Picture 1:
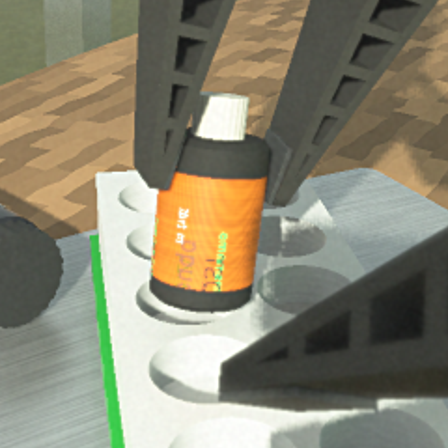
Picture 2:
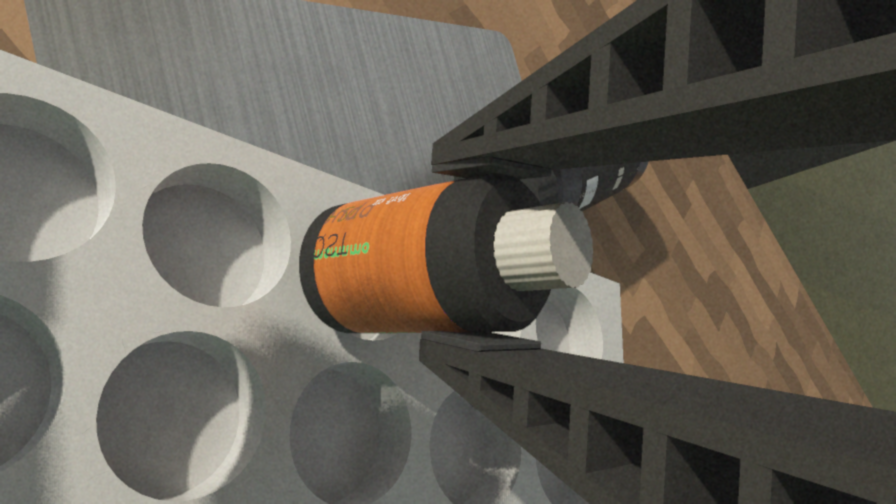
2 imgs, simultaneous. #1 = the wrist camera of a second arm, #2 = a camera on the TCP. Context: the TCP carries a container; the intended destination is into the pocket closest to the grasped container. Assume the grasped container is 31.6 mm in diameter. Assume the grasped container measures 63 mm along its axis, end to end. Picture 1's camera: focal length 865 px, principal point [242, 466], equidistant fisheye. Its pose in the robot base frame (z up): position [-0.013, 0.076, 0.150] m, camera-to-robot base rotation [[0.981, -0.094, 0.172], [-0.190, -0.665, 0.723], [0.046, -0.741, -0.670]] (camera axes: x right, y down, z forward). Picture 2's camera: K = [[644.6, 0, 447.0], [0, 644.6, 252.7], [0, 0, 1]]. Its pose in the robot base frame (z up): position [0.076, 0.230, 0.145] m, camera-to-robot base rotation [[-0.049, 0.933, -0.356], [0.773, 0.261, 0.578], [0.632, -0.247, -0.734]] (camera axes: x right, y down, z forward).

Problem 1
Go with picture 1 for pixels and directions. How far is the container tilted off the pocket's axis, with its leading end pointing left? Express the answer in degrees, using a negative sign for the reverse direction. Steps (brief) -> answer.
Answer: Leading end at [199, 297]
50 mm back along its center line: [217, 138]
If it were straight, that would be at [203, 146]
The difference has a component of 14.3 px right
At about 3.51 px/mm, that's 14.3 / 3.51 = 4.1 mm
Its rear end leans asin(4.1 / 50) = 5° that way, so its leading end points left
Final answer: 5
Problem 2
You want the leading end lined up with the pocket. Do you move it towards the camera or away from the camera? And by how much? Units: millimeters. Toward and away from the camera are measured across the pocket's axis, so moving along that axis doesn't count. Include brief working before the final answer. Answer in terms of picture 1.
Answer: Picture 1: leading end at [199, 297], pocket at [188, 296]
Picture 2: leading end at [346, 269], pocket at [369, 276]
Let g be the gap along the axis, d the offset away from picture 1's camera, and s the offset to the right in picture 1
s ≈ 3.6 mm
In picture 1 it looks -0.2 mm out along the axis: 0.86 g + 0.51 d = -0.2
In picture 2 it looks -3.7 mm across the axis (down is positive): 0.66 d + 0.75 s = -3.7
Solving: g = 5.5 mm, d = -9.7 mm
Final answer: 9.7 mm away
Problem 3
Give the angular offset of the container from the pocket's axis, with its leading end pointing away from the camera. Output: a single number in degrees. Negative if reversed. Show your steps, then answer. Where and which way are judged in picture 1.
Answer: If it were straight, the container would be seen about 59° from end-on
It's seen about 71° from end-on
Its rear end leans 71 - 59 = 12° away from the camera, so its leading end points towards the camera
Final answer: -12
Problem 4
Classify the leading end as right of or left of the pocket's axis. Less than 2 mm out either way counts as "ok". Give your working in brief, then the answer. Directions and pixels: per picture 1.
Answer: Leading end at [199, 297], pocket at [188, 296]
Gap along the axis ≈ 5.7 mm
Pushed straight in, it lands at [199, 312]
Its miss has a component of 11.4 px right
Scale that way ≈ 3.15 px/mm
Offset = 11.4 / 3.15 = 3.6 mm
Final answer: right
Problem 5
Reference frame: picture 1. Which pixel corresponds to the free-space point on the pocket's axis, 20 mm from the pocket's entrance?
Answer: [188, 241]
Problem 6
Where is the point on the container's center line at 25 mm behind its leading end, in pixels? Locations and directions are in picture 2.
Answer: [420, 261]
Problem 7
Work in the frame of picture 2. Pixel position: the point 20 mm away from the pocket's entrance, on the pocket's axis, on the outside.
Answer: [415, 257]
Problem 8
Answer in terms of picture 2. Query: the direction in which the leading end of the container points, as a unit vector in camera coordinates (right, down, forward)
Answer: [-0.76, 0.09, 0.65]
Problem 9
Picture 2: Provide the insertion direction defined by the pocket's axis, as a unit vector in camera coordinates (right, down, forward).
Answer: [-0.63, 0.25, 0.73]
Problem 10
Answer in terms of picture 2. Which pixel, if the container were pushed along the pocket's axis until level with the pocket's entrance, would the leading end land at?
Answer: [335, 274]
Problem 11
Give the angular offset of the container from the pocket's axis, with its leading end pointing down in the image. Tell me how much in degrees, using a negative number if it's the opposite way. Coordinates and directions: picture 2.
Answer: -11
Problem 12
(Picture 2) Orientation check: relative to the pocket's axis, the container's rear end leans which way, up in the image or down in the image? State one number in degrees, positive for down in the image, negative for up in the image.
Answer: 11
